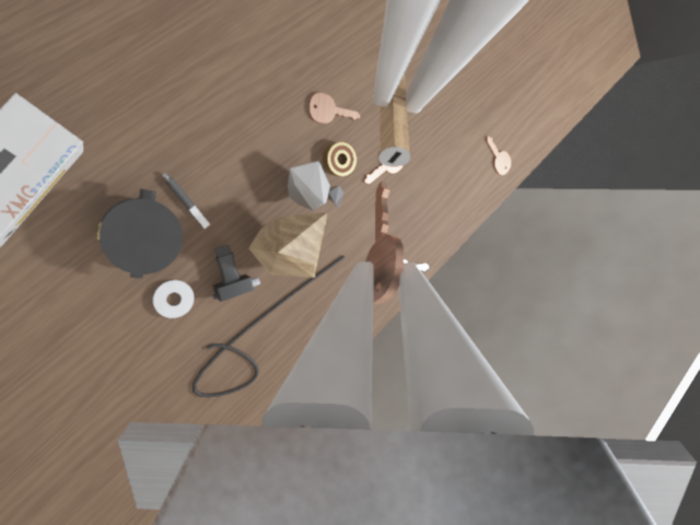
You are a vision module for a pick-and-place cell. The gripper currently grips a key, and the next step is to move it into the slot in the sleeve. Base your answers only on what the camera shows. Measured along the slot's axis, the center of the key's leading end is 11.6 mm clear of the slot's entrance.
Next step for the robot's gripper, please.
Move the key 6 mm right and 3 mm toward the camera. Then push it straight in.
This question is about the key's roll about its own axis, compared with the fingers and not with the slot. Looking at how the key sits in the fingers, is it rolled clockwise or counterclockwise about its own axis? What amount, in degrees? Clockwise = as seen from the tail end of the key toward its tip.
clockwise, 28 degrees
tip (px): (382, 183)
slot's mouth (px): (394, 157)
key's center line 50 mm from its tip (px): (382, 285)
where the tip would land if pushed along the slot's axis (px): (382, 162)
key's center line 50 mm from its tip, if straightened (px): (384, 285)
